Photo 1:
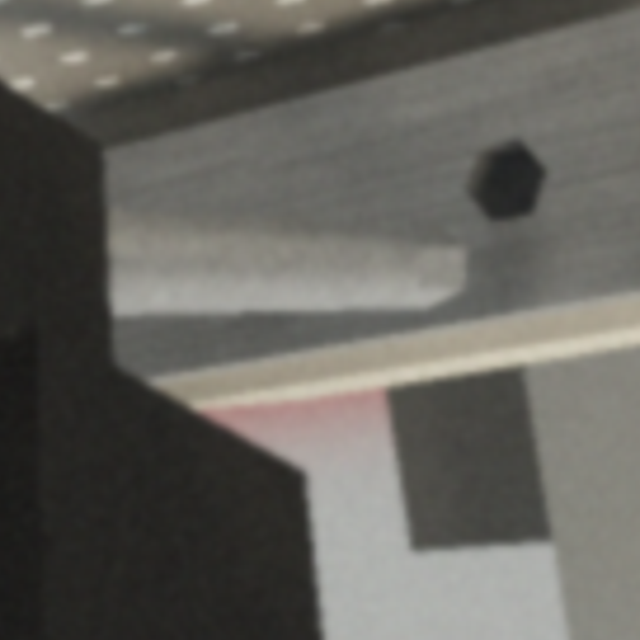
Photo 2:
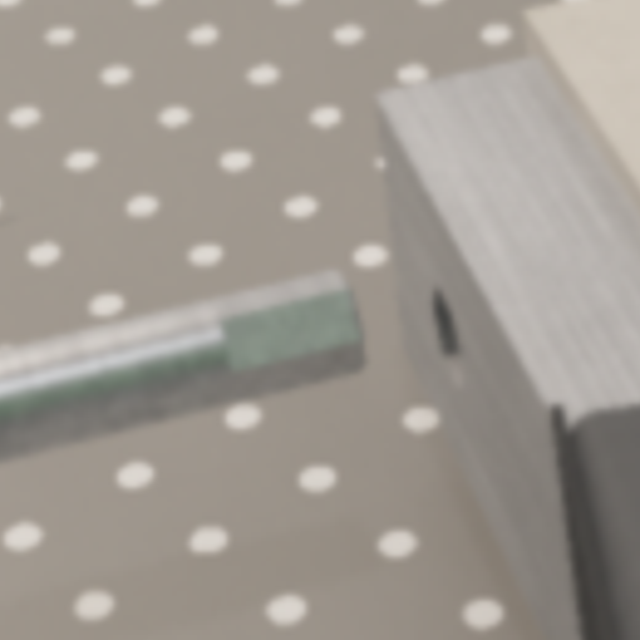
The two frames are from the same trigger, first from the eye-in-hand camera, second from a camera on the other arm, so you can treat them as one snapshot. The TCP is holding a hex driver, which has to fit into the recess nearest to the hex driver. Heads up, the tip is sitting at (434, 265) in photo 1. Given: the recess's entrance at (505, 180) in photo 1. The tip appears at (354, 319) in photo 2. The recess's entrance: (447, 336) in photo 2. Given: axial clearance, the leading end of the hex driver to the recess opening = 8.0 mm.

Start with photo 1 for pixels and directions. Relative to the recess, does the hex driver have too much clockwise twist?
No.
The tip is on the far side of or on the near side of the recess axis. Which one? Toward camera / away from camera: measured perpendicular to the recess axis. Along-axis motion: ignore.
Far side
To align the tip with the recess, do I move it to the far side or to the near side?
Near side
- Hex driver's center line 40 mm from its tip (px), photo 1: (196, 263)
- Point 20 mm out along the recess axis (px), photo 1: (404, 173)
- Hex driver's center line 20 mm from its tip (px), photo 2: (86, 385)
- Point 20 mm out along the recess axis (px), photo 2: (193, 400)
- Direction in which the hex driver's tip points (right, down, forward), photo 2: [0.95, -0.21, 0.22]
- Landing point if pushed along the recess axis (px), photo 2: (458, 293)
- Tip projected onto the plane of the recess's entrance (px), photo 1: (473, 265)
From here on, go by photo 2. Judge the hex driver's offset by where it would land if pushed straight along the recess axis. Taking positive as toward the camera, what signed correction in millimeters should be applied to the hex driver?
-8.1 mm
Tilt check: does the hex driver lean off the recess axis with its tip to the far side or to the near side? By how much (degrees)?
0°
